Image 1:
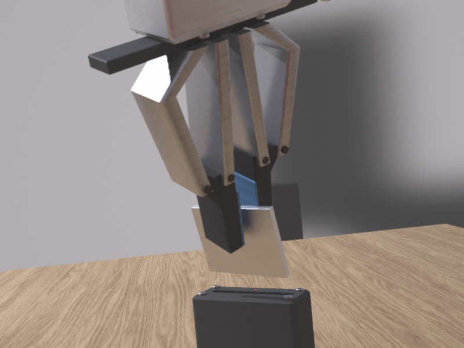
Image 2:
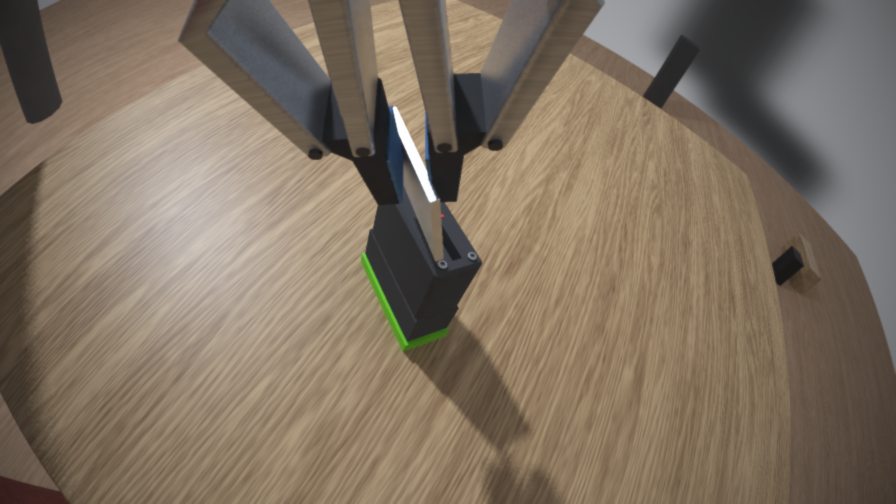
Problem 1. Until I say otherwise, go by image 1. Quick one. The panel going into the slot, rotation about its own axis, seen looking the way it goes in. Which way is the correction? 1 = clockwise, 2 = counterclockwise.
2

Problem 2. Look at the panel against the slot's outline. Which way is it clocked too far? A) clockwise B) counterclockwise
A

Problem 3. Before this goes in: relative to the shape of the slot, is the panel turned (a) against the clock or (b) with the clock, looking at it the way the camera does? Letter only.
b

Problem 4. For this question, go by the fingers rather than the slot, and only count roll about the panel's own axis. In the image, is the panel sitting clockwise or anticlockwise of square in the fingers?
anticlockwise

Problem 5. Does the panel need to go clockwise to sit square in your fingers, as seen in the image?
Yes

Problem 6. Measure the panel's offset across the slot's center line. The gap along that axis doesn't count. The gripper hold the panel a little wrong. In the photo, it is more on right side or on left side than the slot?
Left side

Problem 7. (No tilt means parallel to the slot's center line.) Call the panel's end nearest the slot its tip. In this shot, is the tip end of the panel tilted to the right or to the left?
It's tilted to the right.

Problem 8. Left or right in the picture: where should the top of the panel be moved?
Right

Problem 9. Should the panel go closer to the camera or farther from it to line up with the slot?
Farther

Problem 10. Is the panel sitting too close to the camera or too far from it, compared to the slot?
Too close

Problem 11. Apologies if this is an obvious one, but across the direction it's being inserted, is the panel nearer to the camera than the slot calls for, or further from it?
nearer

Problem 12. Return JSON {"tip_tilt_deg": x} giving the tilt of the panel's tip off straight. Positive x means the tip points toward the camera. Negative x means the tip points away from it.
{"tip_tilt_deg": -17}

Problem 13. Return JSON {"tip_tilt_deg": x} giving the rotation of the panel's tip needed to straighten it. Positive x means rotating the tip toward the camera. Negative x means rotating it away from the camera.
{"tip_tilt_deg": 17}
